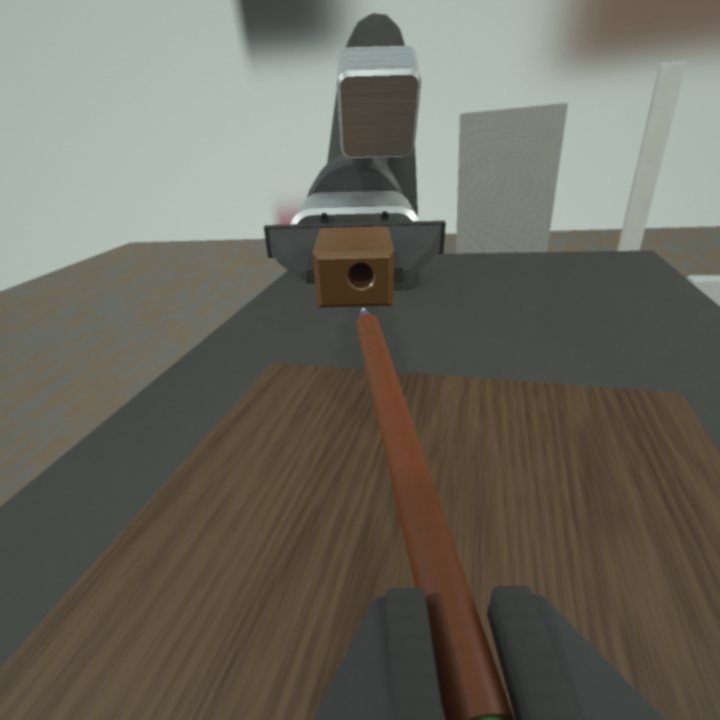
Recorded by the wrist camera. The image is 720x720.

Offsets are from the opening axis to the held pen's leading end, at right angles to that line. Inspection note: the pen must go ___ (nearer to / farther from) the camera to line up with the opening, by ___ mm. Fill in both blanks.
Nearer to, 5.1 mm

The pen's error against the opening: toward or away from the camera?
Away

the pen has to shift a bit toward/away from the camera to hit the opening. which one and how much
toward, 5.1 mm

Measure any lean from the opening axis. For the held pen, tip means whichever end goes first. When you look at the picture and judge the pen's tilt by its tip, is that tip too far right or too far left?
The tip is too far left.

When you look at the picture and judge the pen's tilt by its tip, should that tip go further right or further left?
The tip should go further right.
